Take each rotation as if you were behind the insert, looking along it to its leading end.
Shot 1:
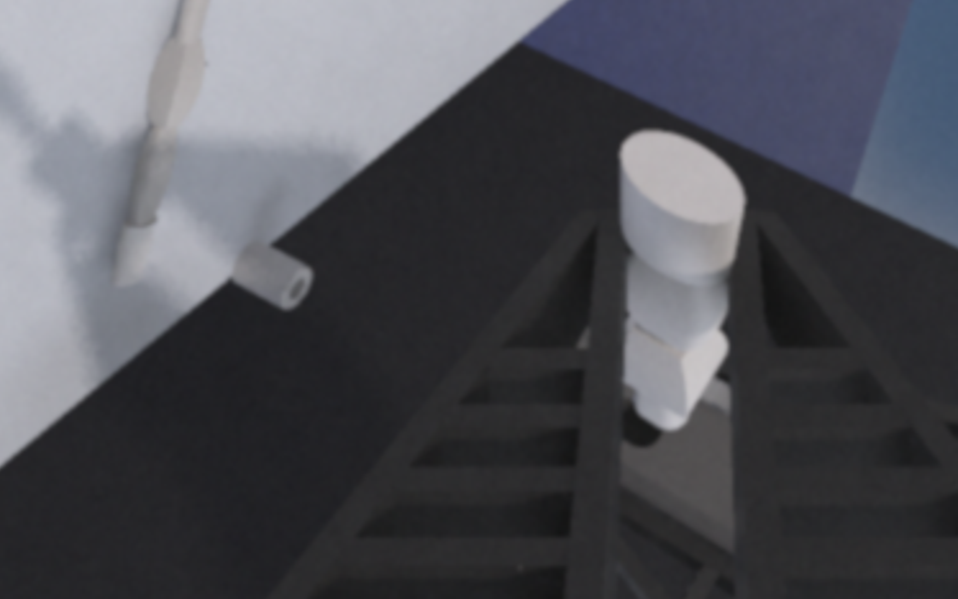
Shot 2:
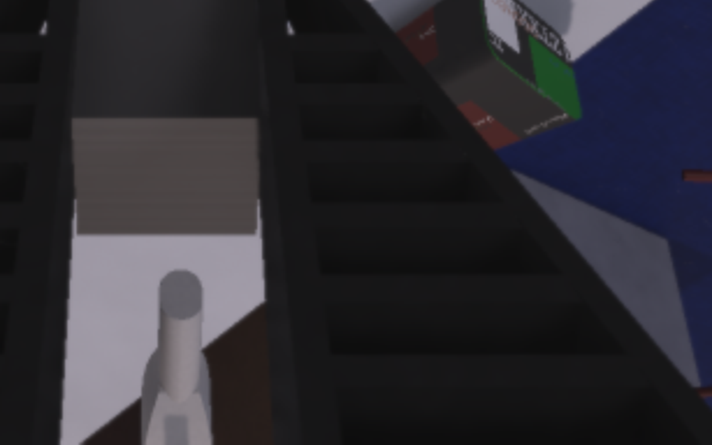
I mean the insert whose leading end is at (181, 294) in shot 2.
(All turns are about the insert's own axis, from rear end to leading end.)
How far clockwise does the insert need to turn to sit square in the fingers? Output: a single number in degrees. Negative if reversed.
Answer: -32
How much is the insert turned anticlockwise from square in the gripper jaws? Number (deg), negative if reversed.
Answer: -32
